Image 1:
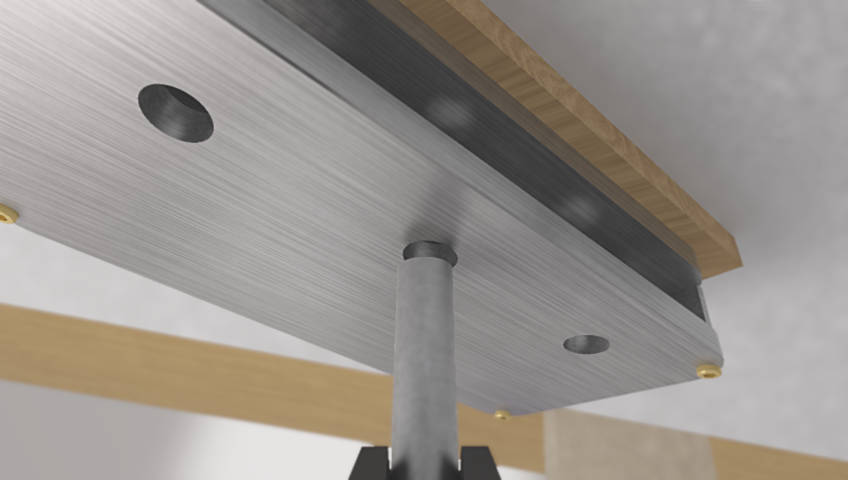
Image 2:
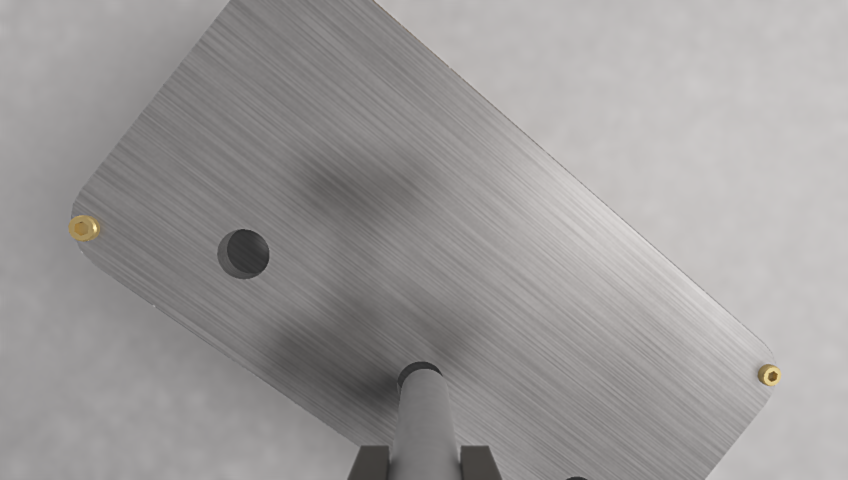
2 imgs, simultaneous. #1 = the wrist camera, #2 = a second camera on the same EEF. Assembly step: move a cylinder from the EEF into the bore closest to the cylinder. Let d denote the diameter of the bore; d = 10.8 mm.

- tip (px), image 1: (424, 270)
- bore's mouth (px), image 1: (430, 257)
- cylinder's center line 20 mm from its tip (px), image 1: (424, 376)
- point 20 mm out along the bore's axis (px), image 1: (416, 354)
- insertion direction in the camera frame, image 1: [0.12, -0.80, 0.59]
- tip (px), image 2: (424, 392)
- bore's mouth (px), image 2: (420, 384)
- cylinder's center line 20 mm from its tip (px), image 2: (424, 428)
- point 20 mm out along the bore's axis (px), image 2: (432, 427)
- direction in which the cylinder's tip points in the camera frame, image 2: [0.00, -0.01, 1.00]
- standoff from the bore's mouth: 3.4 mm
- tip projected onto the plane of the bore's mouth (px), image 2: (423, 386)
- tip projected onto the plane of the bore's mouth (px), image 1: (427, 255)
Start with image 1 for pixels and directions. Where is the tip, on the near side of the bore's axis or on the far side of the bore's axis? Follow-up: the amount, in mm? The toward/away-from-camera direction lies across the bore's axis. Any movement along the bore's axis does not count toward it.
0.4 mm to the near side
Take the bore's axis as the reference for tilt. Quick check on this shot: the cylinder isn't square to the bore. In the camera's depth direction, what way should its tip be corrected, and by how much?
Away from the camera, 5°
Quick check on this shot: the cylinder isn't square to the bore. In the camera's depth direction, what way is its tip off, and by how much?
Toward the camera, 5°
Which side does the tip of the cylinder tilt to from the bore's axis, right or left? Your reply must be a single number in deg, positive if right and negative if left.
-7
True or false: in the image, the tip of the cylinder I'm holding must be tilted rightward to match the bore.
True
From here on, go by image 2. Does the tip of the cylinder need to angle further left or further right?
Further left
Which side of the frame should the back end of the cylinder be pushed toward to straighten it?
Right
